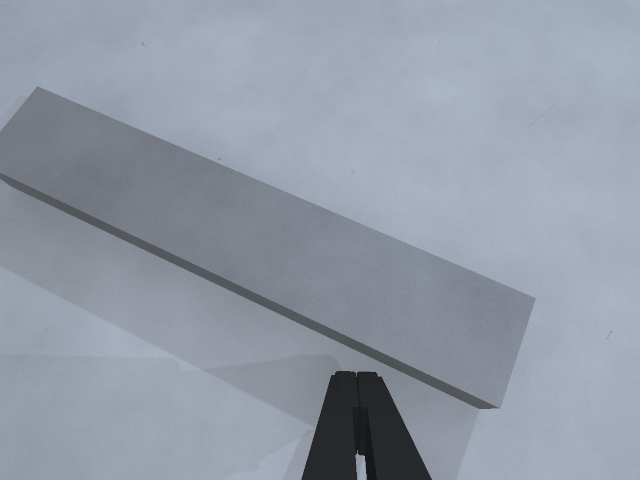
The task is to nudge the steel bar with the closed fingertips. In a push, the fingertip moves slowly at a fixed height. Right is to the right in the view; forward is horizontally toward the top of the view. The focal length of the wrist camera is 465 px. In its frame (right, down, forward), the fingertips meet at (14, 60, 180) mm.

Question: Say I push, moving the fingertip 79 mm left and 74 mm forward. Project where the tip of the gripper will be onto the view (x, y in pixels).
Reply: (173, 218)

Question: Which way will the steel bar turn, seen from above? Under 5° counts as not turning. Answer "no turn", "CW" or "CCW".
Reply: no turn
